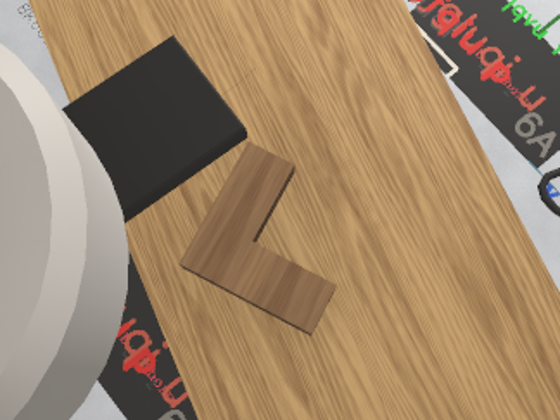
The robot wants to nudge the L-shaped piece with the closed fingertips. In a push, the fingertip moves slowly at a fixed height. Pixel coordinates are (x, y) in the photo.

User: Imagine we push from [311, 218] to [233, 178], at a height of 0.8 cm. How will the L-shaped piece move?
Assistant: It slides, and turns counterclockwise by about 40° (seen from above).
